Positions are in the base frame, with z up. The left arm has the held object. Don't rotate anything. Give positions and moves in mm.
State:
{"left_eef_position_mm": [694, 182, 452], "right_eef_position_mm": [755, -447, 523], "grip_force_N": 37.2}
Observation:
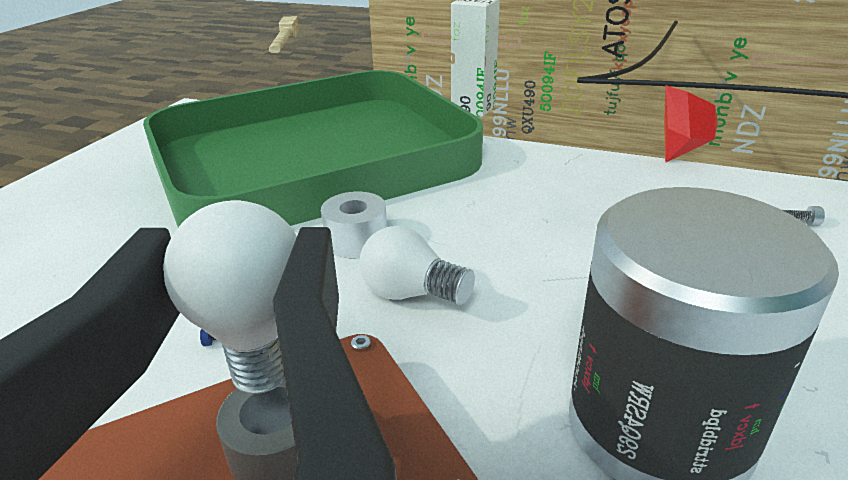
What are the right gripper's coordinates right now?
[755, -447, 523]
